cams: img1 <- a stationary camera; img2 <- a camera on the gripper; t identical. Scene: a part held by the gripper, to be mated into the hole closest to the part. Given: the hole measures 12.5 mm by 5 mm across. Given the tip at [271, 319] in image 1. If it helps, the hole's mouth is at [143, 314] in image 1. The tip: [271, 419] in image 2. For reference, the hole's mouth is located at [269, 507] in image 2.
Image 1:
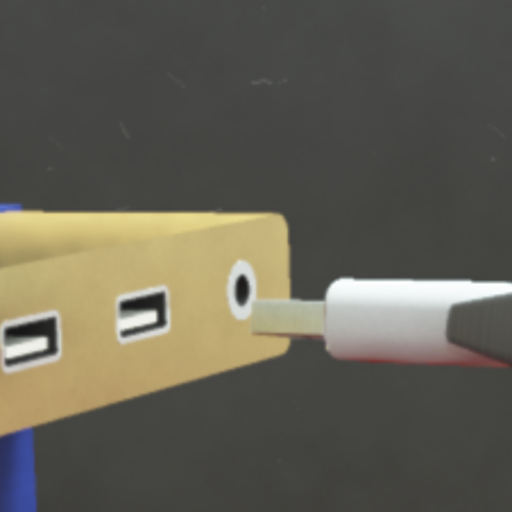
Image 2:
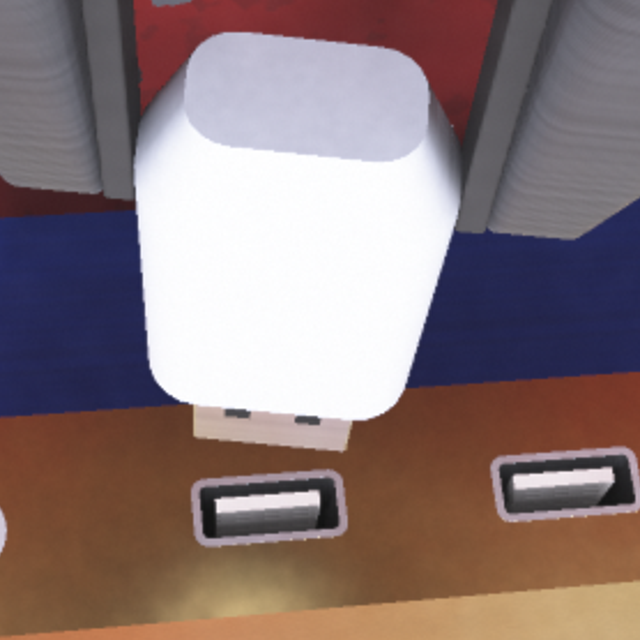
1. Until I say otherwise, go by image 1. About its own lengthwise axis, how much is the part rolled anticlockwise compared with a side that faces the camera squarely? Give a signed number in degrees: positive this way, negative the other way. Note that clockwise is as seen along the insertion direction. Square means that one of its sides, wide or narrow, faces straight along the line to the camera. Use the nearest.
-3
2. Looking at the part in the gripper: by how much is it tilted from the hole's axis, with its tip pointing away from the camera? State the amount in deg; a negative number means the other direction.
0
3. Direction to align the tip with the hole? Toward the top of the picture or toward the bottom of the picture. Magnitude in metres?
0.000 m
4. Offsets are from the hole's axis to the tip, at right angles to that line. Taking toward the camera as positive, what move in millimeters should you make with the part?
1 mm
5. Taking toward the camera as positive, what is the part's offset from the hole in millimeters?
-1 mm
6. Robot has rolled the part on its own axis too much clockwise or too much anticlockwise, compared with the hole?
clockwise
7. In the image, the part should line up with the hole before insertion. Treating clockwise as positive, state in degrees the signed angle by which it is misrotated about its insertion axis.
+10°
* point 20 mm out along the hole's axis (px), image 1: [273, 317]
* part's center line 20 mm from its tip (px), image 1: [408, 323]
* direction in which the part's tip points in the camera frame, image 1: [-0.87, -0.04, 0.49]
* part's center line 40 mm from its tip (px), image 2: [305, 110]
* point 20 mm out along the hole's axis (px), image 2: [280, 418]
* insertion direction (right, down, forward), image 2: [-0.08, 0.29, 0.95]
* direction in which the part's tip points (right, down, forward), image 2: [-0.08, 0.29, 0.95]
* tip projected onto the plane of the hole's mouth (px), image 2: [262, 505]
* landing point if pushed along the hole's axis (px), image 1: [145, 315]
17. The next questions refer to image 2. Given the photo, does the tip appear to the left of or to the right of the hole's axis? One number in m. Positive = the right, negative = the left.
-0.001
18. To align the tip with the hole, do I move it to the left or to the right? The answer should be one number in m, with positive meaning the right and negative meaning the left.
0.001
